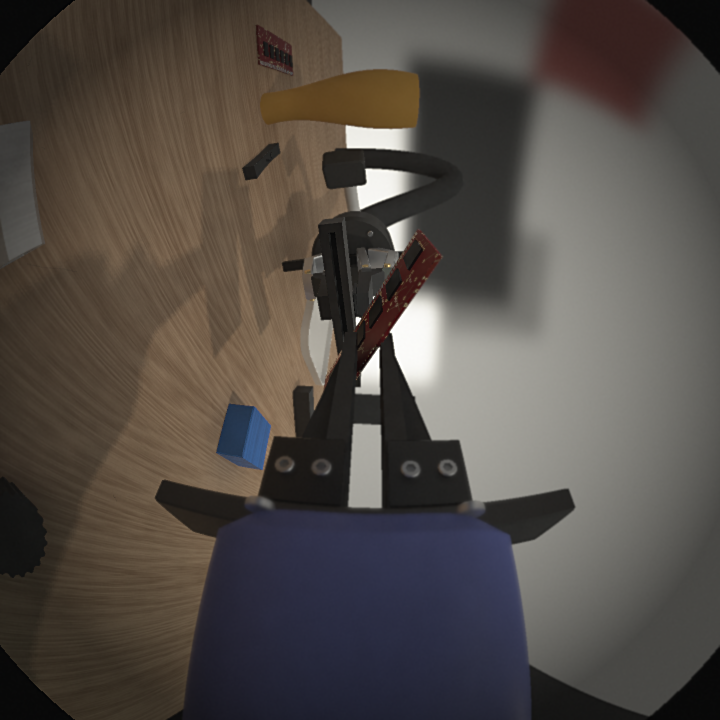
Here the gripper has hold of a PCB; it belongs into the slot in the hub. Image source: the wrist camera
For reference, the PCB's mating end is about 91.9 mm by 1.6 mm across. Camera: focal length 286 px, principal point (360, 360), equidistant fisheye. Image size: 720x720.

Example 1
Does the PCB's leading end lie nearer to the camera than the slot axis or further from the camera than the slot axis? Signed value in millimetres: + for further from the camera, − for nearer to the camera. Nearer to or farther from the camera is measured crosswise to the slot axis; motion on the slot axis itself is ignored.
-13.2

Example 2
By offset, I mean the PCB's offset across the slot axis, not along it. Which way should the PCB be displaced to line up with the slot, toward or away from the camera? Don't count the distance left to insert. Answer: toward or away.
away

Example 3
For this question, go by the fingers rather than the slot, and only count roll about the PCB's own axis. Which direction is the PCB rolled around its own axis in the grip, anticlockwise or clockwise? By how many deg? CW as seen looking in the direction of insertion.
clockwise, 28.4 degrees

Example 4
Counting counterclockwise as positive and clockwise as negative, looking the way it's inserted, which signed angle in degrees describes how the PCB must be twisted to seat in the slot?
33.1°

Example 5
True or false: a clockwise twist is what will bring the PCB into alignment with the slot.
False
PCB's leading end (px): (366, 312)
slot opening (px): (342, 316)
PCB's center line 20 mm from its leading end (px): (366, 334)
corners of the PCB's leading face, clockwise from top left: (414, 233), (417, 234), (330, 374), (327, 373)
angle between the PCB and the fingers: 0.7 degrees
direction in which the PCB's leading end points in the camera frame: [0.02, -0.61, 0.80]
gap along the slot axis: 17.1 mm
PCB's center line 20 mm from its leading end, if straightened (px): (366, 334)
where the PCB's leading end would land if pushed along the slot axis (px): (367, 297)
